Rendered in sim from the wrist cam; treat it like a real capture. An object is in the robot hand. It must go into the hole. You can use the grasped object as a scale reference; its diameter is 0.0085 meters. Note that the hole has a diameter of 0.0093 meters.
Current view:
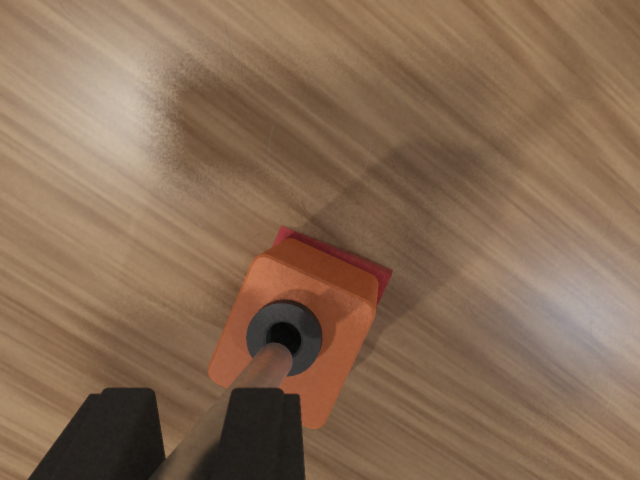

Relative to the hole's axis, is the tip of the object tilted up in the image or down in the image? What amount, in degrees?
0°
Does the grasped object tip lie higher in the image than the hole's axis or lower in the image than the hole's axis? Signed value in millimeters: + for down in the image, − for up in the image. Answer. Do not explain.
1.8
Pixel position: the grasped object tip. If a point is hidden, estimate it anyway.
(275, 360)
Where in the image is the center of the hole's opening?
(282, 340)
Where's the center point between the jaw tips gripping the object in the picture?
(199, 442)
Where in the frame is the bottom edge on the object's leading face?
(275, 377)
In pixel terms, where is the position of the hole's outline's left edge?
(265, 339)
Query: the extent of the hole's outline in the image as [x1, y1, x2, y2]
[265, 322, 300, 357]
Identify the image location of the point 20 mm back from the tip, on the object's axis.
(249, 395)
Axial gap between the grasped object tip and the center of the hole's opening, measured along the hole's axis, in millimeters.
9.4 mm
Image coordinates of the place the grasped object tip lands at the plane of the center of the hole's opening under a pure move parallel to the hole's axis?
(283, 347)
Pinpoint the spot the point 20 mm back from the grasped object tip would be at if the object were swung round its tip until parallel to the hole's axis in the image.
(252, 395)
